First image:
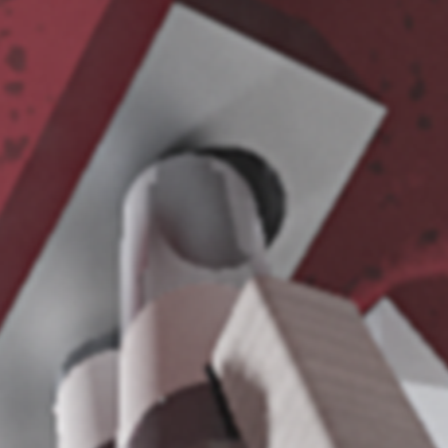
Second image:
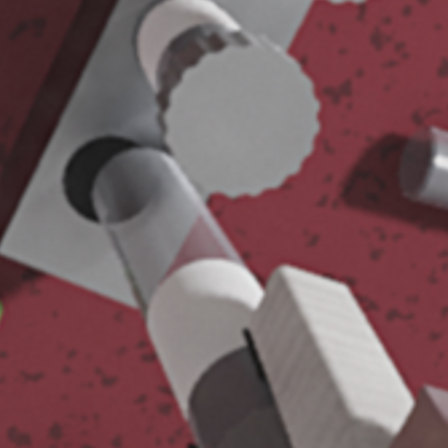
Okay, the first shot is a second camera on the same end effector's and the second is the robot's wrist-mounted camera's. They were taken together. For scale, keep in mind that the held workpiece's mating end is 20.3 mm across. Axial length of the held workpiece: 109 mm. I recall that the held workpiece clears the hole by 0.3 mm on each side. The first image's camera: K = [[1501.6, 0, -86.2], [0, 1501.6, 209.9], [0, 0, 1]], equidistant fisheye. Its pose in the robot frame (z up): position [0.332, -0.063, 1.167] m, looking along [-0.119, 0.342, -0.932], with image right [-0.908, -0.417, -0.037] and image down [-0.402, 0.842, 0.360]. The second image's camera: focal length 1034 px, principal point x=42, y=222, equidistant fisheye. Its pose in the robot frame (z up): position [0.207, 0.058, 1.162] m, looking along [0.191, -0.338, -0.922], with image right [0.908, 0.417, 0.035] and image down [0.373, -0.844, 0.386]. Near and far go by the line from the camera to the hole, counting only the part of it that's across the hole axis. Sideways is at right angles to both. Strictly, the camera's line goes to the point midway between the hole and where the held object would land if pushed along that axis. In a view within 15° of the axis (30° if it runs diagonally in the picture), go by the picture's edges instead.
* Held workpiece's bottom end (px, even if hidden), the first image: x=189, y=216
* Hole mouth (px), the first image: x=221, y=208
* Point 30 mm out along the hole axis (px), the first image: x=254, y=286
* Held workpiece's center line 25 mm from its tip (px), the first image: x=196, y=275
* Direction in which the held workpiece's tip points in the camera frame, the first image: [0.14, -0.32, 0.94]
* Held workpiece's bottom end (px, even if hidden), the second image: x=137, y=190
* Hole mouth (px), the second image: x=109, y=180
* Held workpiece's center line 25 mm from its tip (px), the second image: x=165, y=240
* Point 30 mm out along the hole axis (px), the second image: x=124, y=234
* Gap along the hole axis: 5 mm
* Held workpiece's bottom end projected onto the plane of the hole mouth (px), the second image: x=135, y=182
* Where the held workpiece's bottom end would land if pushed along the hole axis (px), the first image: x=185, y=205
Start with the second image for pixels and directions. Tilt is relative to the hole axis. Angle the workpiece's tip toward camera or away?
away
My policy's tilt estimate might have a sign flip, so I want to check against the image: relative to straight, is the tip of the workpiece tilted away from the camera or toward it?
The tip is tilted toward the camera.
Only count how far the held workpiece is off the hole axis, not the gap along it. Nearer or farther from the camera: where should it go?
nearer
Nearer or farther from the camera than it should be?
farther
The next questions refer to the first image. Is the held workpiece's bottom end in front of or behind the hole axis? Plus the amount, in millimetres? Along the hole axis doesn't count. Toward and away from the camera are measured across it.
3 mm in front
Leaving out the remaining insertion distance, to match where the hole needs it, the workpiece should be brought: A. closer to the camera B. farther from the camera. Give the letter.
B
